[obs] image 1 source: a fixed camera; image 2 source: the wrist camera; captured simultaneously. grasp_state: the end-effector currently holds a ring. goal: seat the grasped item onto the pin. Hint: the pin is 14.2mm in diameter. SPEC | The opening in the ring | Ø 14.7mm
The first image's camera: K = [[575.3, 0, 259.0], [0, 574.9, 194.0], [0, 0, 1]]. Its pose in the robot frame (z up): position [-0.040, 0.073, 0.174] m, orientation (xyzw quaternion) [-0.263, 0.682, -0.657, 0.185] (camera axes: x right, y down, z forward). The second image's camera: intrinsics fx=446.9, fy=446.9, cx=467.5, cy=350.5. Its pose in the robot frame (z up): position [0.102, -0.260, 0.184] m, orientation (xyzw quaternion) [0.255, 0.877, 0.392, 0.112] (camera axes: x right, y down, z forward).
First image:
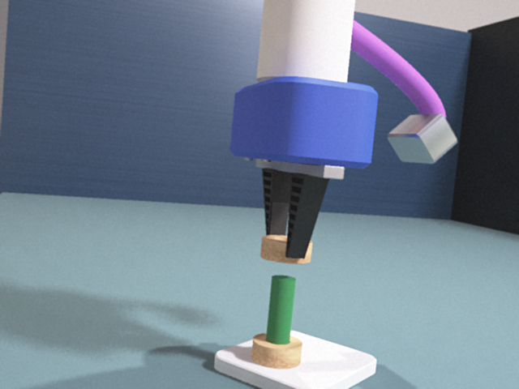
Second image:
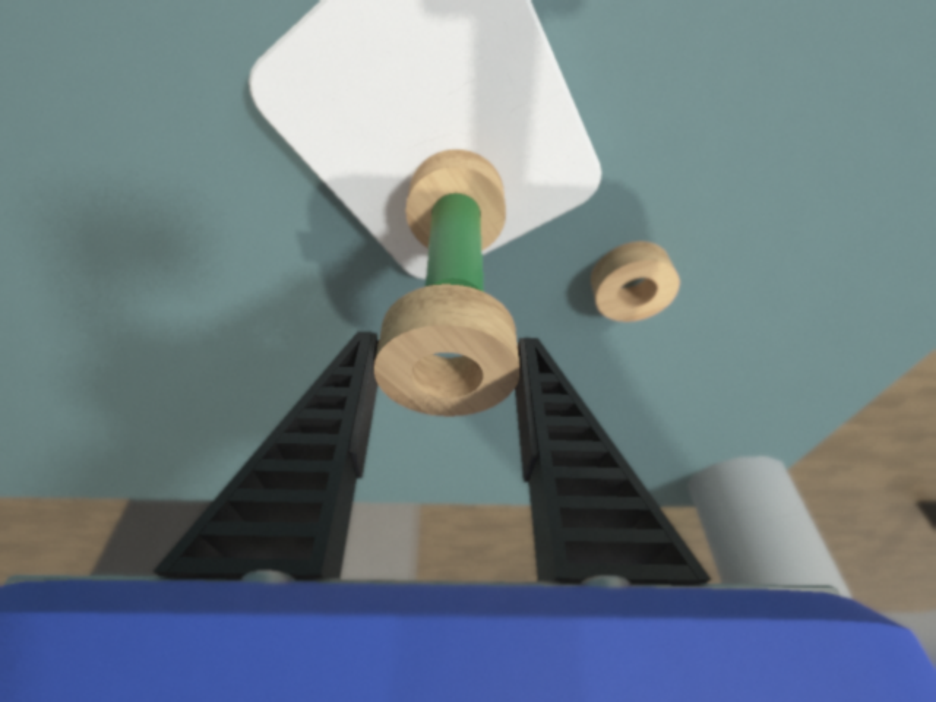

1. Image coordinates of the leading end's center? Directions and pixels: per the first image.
[285, 258]

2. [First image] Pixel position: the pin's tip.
[283, 277]

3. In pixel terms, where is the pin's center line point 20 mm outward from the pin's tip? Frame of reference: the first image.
[287, 243]

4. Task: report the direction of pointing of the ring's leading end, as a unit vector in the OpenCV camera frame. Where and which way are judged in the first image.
[-0.09, 0.99, 0.07]

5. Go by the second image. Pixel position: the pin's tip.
[453, 301]

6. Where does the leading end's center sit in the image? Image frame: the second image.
[448, 335]

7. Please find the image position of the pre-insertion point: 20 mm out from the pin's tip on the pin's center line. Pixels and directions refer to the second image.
[452, 367]

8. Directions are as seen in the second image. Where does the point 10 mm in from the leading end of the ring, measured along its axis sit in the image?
[447, 370]

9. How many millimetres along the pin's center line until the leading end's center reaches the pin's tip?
11.0 mm

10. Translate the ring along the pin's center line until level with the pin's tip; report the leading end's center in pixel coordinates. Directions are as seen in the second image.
[449, 301]

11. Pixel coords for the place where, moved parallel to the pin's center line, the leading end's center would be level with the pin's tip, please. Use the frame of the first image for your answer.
[283, 277]

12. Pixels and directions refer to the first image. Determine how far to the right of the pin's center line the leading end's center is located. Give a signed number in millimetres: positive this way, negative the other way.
-0.3

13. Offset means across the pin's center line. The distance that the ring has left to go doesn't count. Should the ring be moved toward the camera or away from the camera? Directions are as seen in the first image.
toward the camera

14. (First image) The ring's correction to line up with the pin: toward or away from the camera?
Toward

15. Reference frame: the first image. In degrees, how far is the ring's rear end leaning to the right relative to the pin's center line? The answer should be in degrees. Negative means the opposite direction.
0

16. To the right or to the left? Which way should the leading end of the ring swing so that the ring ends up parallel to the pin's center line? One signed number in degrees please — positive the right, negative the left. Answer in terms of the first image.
0

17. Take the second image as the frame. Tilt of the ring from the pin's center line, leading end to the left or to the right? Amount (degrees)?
0 degrees
